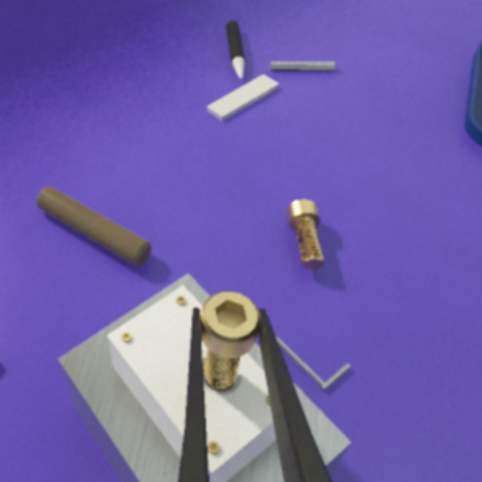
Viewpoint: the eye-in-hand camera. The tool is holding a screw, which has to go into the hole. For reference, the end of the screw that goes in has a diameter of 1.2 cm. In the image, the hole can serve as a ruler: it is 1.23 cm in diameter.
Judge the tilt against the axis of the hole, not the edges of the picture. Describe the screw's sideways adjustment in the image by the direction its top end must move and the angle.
Left, 2°

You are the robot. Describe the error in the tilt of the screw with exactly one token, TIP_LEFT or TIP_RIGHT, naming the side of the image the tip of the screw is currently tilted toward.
TIP_LEFT

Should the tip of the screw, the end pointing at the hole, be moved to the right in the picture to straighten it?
Yes

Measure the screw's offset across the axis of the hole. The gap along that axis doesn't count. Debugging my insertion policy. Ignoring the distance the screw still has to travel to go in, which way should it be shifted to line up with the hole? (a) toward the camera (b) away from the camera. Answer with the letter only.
b
